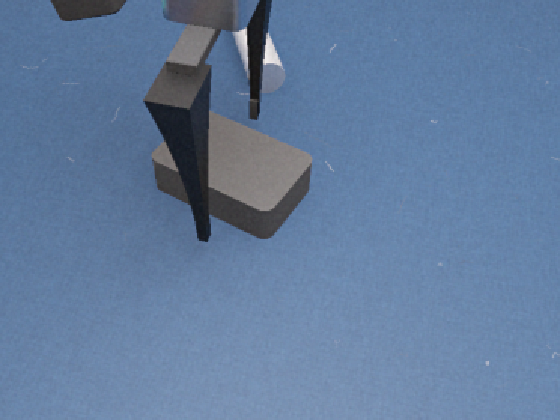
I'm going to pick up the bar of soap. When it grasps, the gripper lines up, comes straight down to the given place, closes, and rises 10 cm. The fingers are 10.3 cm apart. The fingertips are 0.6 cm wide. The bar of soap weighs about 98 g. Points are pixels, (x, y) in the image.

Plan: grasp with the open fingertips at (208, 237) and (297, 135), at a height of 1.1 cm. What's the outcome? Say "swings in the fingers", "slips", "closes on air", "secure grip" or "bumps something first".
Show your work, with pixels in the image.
Way in: clear.
The fingers overlap it by 1.4 cm from their tips.
Width at the pads: 5.5 cm
Once gripped, the pads press on it head-on.
Weight: about 98 g
Center of mass: (232, 171), 1.7 cm horizontally from the middle of where it's gripped
The pads can hold that.
Answer: secure grip
